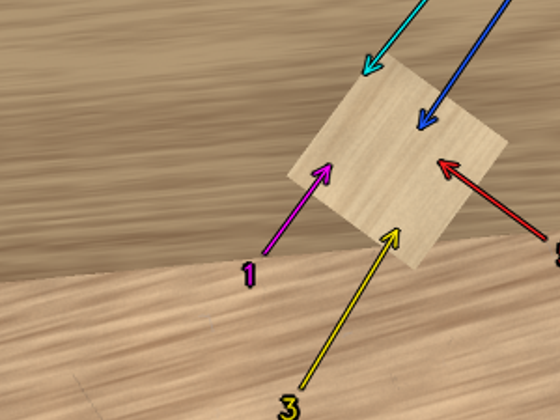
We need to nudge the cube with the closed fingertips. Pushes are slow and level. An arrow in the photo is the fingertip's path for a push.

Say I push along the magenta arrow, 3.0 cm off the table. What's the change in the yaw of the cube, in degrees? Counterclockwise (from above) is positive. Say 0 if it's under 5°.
-27
